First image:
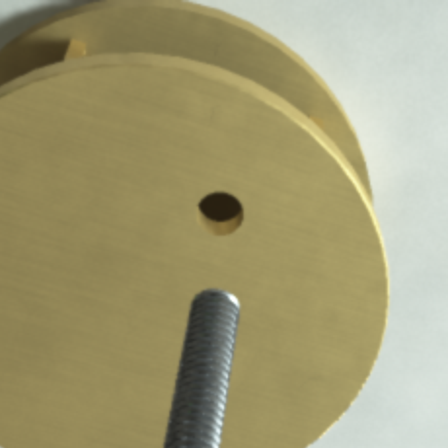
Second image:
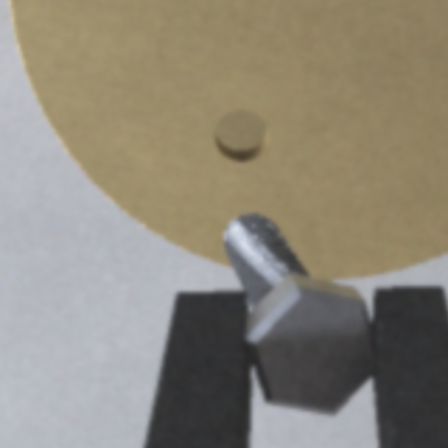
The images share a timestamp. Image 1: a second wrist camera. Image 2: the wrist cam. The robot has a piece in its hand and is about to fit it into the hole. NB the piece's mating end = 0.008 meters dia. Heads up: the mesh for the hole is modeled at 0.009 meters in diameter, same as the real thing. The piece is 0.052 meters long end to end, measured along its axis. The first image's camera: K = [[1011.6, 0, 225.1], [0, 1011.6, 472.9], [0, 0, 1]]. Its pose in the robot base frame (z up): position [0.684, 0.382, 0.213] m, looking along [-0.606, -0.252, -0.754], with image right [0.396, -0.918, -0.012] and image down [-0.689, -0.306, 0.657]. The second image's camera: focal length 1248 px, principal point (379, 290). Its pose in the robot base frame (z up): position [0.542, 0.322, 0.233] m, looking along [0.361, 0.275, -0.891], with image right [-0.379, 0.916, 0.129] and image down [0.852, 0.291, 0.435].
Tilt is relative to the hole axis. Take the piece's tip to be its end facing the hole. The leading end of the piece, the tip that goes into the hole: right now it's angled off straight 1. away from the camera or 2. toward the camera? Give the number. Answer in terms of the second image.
1

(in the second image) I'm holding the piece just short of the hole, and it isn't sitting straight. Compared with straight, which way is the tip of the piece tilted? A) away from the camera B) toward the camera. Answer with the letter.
A

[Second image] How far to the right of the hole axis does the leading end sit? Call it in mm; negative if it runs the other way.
0.0

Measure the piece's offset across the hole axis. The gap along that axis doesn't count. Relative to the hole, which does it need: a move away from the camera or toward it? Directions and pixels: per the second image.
toward

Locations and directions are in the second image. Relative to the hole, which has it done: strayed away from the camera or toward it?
away

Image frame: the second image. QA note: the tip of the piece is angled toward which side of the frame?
Left

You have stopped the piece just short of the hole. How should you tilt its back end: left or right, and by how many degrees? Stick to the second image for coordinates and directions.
Left, 6°
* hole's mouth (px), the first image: (219, 214)
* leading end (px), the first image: (215, 306)
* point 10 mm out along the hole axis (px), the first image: (219, 239)
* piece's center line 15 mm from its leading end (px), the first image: (204, 374)
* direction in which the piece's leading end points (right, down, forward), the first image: [0.11, -0.78, 0.62]
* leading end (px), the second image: (251, 239)
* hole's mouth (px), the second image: (241, 136)
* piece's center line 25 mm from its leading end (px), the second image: (277, 285)
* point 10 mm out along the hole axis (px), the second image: (243, 156)
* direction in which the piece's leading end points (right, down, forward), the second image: [-0.22, -0.26, 0.94]
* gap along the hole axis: 36.5 mm
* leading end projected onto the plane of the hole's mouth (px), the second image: (243, 150)
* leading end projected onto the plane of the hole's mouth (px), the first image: (219, 201)

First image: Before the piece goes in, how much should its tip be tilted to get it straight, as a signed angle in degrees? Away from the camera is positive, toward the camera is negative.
+11°

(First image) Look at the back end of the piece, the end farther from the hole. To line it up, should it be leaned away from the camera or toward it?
Toward it
